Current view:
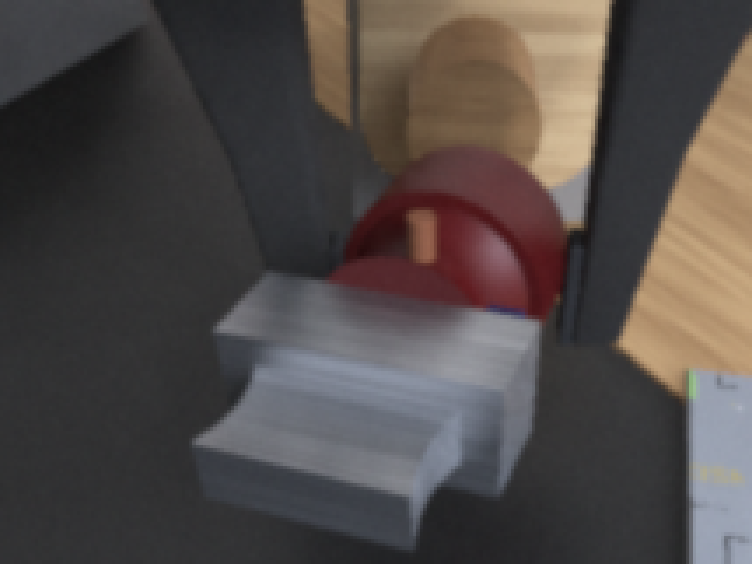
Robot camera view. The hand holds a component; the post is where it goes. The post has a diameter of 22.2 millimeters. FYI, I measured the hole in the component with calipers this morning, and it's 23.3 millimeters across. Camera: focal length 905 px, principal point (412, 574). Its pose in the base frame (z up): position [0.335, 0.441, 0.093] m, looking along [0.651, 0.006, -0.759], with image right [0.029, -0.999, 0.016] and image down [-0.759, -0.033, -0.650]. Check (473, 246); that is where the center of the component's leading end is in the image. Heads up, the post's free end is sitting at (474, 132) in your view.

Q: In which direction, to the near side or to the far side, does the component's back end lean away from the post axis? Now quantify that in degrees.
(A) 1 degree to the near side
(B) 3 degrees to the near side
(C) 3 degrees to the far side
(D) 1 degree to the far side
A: B

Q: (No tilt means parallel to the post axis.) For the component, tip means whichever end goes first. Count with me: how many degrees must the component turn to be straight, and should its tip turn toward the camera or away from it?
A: 3 degrees, toward the camera.

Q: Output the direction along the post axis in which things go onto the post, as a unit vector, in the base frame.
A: [1.00, 0.00, 0.00]

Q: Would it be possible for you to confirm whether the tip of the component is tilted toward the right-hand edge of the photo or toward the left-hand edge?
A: It is tilted toward the right-hand edge.

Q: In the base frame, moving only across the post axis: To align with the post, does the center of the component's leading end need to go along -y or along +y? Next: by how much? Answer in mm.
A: -y, 0.5 mm

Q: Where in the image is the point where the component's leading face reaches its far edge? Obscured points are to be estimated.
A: (474, 332)

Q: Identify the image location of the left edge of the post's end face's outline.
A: (407, 137)

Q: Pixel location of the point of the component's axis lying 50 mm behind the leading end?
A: (325, 461)

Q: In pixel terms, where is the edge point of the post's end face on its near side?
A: (472, 60)

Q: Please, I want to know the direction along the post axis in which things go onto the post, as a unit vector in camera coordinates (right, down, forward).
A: [0.03, -0.76, 0.65]

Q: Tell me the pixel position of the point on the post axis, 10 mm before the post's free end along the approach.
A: (475, 160)

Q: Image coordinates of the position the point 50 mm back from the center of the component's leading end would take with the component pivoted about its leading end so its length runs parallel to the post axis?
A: (479, 491)

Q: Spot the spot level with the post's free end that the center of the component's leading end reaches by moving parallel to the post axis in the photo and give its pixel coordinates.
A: (470, 144)

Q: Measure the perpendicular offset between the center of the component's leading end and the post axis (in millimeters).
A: 2.0 mm
